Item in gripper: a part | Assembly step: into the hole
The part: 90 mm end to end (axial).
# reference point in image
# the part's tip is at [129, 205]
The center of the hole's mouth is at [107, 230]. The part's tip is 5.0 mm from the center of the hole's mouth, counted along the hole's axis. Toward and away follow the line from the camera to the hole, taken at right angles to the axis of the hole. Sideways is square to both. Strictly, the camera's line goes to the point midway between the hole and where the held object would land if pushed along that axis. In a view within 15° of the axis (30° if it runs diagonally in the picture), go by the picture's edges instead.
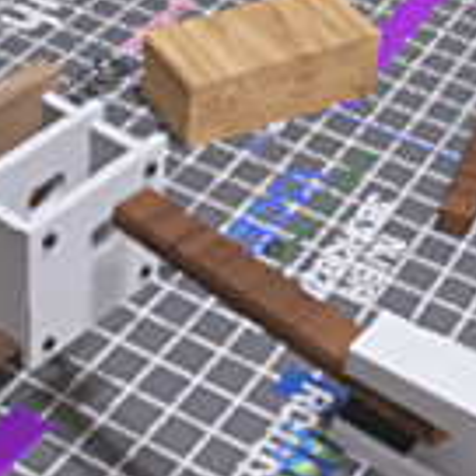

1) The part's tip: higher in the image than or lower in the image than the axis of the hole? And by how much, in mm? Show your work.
Tip at [129, 205], hole at [107, 230]
Gap along the axis ≈ 5.0 mm
Pushed straight in, it lands at [113, 195]
Its miss has a component of 32.4 px up in the image
Scale that way ≈ 4.41 px/mm
Offset = 32.4 / 4.41 = 7.3 mm
Final answer: 7.3 mm higher
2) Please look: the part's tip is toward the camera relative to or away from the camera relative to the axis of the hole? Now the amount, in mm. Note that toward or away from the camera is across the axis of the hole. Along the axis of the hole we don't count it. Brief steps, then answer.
Tip at [129, 205], hole at [107, 230]
Gap along the axis ≈ 5.0 mm
Pushed straight in, it lands at [113, 195]
Its miss has a component of 13.3 px toward the camera
Scale that way ≈ 2.17 px/mm
Offset = 13.3 / 2.17 = 6.1 mm
Final answer: 6.1 mm toward
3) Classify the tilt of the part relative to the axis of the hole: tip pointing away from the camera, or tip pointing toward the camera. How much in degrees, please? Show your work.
If it were straight, the part would be seen about 61° from end-on
It's seen about 55° from end-on
Its rear end leans 61 - 55 = 6° toward the camera, so its tip points away from the camera
Final answer: 6 deg away
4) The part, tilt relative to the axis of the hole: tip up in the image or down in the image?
Up
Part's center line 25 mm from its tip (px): [209, 259]
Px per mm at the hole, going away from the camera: 2.1
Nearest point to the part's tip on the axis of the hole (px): [124, 240]
